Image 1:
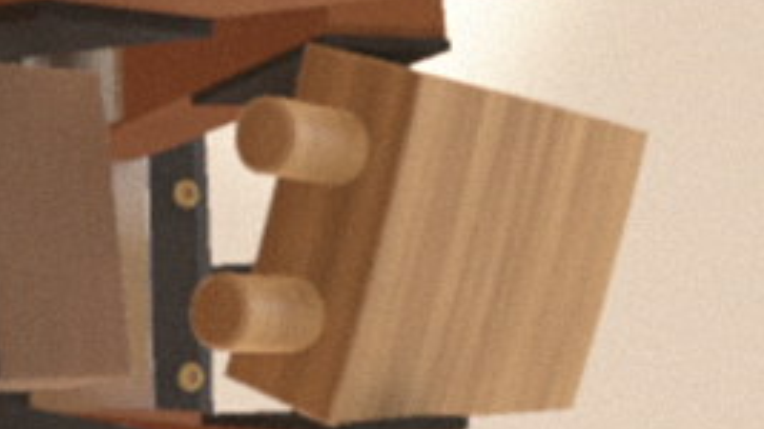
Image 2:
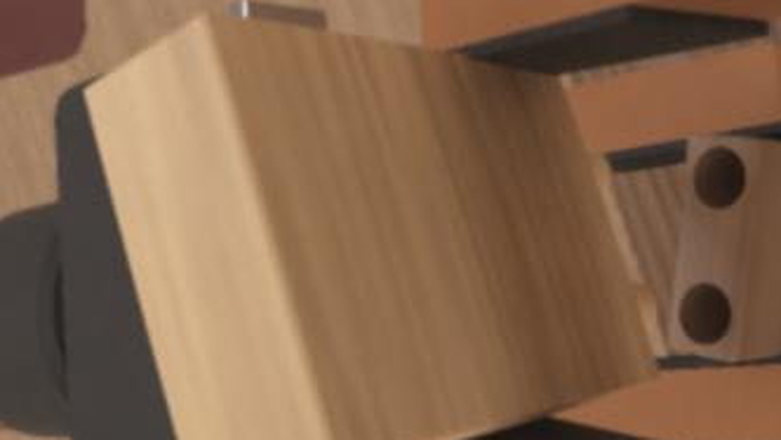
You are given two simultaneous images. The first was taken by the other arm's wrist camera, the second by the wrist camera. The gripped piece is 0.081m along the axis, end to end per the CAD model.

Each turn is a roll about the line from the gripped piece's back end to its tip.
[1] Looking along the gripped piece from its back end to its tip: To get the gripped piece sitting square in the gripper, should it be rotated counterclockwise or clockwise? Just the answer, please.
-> clockwise

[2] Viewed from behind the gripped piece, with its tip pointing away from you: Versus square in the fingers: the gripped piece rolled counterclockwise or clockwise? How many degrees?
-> counterclockwise, 20°

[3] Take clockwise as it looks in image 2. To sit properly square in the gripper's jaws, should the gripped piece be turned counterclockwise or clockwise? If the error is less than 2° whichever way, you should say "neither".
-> clockwise

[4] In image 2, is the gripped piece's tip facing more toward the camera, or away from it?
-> away

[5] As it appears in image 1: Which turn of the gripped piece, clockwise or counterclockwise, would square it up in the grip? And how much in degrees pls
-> counterclockwise, 20°
